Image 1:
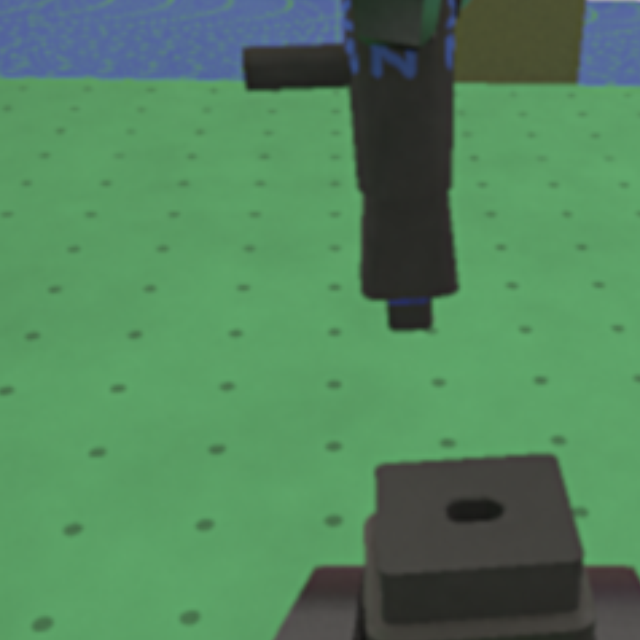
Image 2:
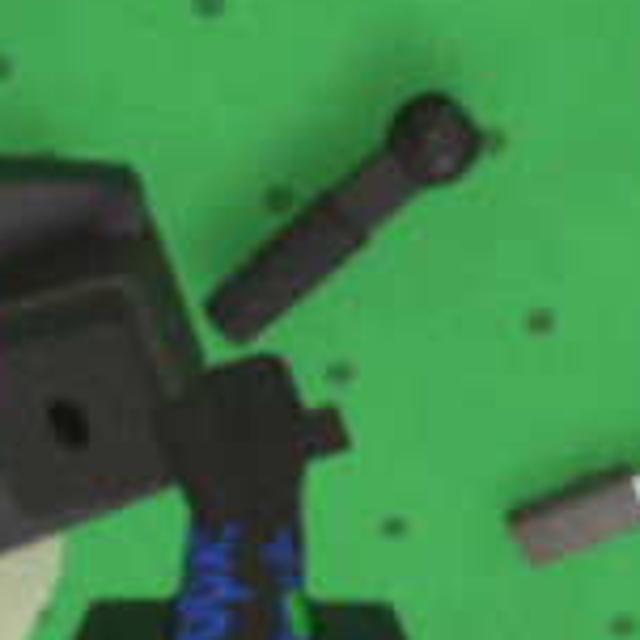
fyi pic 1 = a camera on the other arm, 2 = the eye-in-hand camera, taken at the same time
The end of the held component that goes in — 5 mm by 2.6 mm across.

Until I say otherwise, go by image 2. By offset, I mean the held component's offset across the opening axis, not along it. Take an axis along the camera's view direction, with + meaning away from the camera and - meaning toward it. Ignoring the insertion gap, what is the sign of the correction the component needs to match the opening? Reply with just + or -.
+
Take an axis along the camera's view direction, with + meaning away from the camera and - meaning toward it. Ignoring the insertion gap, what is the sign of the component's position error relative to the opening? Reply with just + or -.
-
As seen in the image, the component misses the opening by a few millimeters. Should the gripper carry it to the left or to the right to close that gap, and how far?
To the left, 16.2 mm
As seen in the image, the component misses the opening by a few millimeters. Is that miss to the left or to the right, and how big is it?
To the right, 16.2 mm
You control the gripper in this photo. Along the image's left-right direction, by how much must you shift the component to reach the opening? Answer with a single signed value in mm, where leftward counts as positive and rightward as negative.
+16.2 mm
